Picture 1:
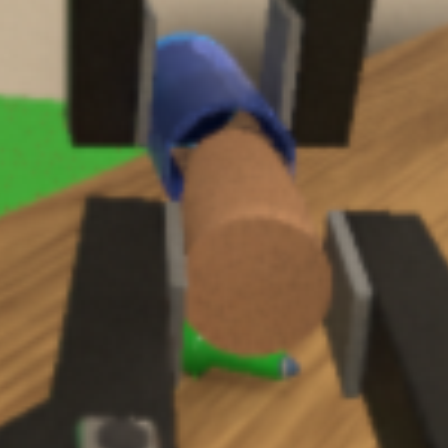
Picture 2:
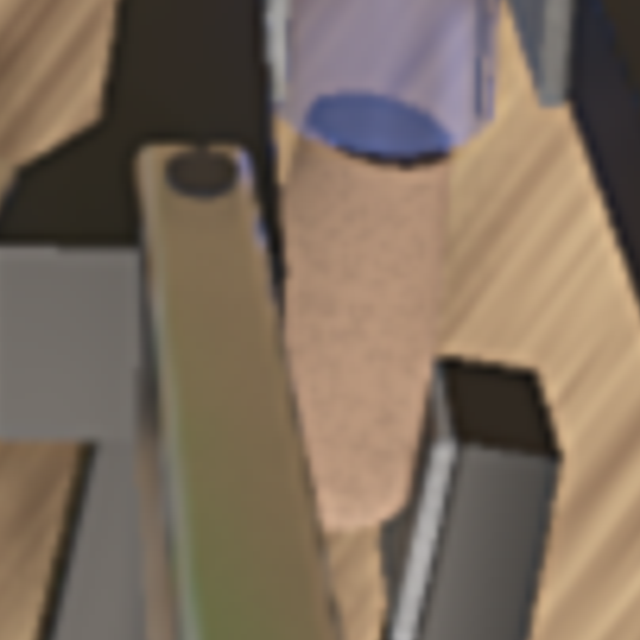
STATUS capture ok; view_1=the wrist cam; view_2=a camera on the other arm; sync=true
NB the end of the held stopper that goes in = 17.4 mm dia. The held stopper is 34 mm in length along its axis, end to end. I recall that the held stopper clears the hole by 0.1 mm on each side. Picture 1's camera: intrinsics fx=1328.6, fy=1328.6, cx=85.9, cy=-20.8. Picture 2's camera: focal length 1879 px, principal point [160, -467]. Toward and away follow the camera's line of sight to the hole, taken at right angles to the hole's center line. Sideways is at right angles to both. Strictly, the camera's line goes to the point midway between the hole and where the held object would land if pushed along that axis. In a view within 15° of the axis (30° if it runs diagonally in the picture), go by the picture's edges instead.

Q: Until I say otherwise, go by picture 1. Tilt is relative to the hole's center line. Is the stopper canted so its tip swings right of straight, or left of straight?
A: Right
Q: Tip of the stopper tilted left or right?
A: Right
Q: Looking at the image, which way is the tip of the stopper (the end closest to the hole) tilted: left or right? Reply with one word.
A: right
